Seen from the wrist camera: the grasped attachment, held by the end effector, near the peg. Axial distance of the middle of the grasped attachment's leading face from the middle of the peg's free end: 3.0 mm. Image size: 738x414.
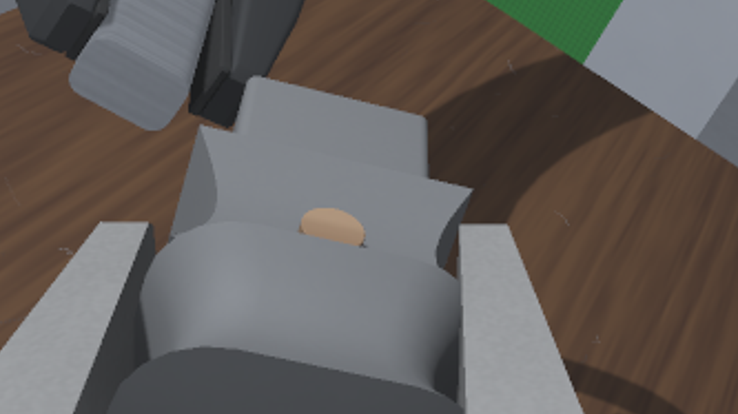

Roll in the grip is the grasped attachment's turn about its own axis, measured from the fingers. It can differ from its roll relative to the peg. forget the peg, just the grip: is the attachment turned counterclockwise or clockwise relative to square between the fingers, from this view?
clockwise

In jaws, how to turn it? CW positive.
-16°

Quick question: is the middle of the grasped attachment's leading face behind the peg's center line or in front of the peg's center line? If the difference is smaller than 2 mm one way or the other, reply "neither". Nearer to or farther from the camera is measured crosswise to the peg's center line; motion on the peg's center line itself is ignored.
Behind

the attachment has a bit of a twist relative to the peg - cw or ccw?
ccw

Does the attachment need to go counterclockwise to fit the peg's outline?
No

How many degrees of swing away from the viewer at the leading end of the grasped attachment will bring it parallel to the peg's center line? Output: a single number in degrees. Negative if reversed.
0
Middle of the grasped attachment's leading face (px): x=321, y=155
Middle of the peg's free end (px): x=128, y=85
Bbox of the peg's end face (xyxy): [69, 39, 188, 130]
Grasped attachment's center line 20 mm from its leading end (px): x=311, y=253
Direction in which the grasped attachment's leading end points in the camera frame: [-0.05, -0.41, 0.91]
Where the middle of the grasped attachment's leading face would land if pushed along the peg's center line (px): x=323, y=142
